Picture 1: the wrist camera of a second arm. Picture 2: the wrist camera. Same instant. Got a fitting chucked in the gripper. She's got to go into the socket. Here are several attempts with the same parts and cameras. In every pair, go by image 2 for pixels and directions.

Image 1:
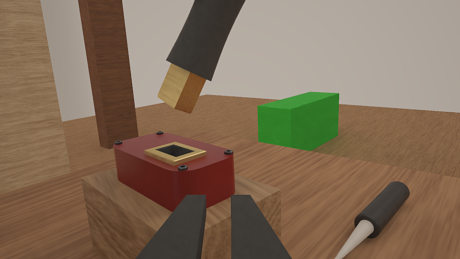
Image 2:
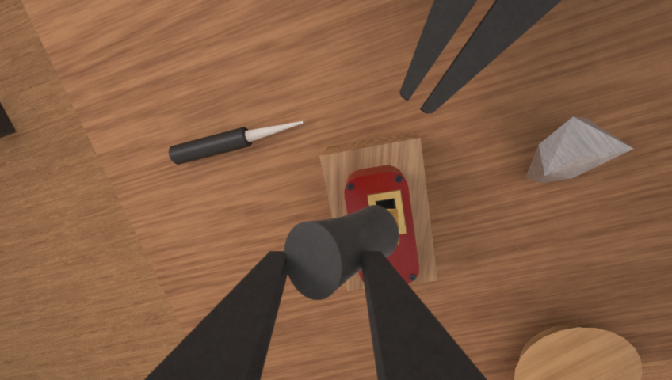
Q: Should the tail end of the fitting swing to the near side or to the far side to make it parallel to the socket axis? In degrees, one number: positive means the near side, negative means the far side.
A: -17
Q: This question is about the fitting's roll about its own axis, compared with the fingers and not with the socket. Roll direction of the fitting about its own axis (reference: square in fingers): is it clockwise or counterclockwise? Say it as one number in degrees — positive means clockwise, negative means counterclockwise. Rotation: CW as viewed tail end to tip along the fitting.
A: -4
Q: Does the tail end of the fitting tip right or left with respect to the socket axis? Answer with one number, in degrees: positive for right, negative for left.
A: -23
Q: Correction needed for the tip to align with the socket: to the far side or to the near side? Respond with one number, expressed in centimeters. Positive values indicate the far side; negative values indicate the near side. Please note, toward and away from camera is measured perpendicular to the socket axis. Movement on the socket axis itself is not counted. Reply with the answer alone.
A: 0.30
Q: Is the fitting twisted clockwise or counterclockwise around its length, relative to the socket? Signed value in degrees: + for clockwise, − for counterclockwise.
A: 3
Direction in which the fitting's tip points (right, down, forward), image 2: [0.52, -0.06, 0.85]
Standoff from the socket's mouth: 2.57 cm

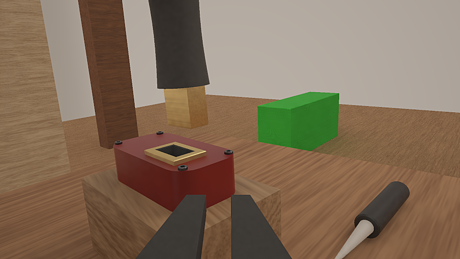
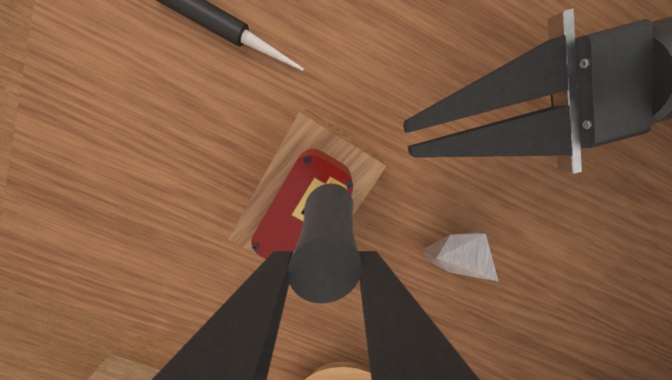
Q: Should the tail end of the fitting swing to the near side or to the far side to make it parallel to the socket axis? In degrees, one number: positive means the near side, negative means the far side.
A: 2
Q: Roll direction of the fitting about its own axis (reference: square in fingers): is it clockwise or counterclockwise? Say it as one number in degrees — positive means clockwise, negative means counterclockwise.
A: 31
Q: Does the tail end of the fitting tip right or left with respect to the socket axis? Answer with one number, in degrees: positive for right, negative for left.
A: 0
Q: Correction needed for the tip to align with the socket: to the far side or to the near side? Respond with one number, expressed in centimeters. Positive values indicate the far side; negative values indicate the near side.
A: 1.40
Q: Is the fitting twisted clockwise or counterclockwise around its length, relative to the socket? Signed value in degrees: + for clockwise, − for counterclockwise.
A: -1
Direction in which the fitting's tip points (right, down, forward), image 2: [0.01, -0.34, 0.94]
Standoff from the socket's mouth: 1.68 cm

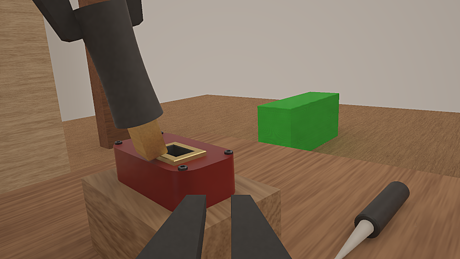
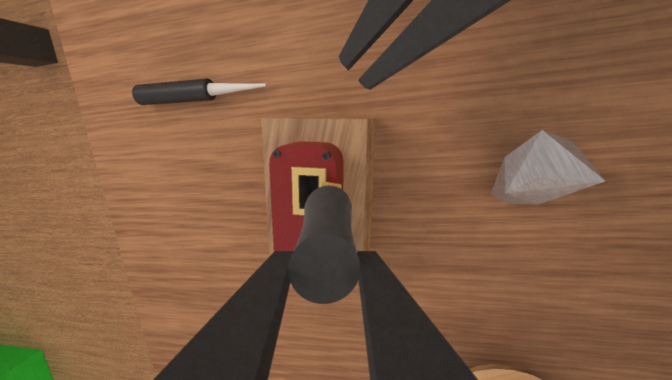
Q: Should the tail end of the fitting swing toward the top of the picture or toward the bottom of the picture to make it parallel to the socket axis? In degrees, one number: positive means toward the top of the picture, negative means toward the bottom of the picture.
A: 3
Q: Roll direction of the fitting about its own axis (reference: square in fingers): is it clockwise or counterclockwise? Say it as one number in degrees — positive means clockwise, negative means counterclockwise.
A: 10
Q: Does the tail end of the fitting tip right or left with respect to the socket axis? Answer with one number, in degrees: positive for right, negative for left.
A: 13
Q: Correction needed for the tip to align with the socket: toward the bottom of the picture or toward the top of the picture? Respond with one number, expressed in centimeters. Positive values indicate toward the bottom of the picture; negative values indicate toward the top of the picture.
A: -0.22
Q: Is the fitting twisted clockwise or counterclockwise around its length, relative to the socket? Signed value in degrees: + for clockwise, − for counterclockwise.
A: 10
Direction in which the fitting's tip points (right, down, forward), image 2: [0.00, -0.30, 0.95]
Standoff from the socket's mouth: 0.14 cm

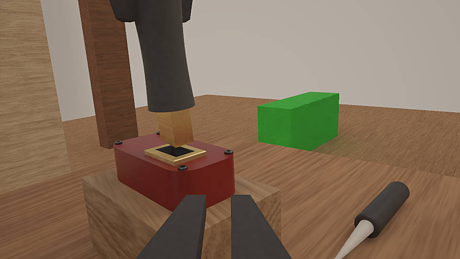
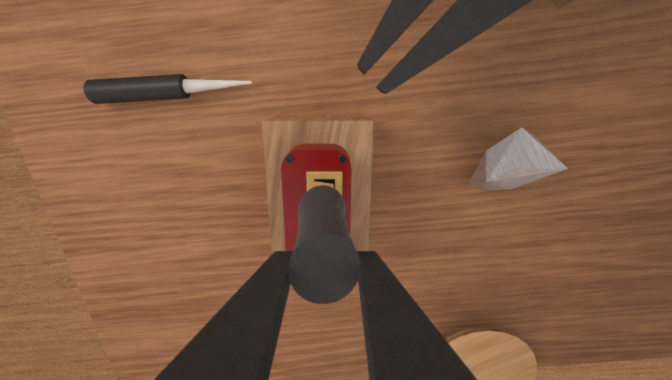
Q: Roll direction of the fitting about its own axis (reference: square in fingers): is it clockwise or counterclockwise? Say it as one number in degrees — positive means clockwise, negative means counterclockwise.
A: 9
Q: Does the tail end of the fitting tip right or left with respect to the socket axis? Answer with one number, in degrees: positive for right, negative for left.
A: 4
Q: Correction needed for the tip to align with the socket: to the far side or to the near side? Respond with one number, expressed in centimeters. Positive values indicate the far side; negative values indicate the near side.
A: 0.02
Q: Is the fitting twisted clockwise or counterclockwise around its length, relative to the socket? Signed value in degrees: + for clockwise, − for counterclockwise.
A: 9
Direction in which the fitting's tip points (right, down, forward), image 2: [-0.06, -0.31, 0.95]
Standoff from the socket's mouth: 0.47 cm

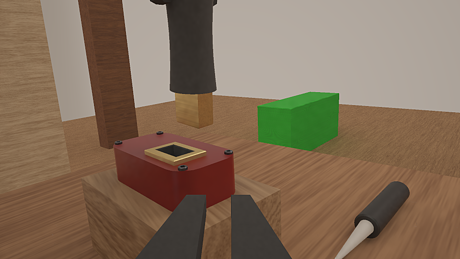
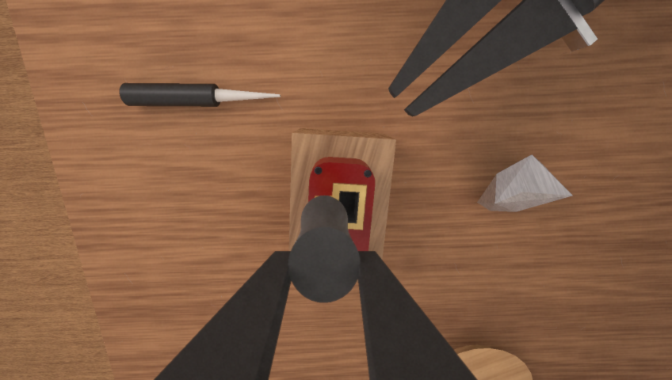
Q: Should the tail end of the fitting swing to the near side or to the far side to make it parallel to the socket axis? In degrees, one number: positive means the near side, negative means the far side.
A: -5
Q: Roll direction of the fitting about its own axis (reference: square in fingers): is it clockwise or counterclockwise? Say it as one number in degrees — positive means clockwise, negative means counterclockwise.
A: 0
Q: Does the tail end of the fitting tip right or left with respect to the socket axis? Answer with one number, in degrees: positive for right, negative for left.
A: 2
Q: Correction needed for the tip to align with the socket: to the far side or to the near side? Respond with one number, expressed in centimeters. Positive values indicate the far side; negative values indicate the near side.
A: 0.17
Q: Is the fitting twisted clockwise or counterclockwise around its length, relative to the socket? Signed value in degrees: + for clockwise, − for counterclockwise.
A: -3
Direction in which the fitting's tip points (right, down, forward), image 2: [-0.04, -0.17, 0.98]
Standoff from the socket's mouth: 1.27 cm
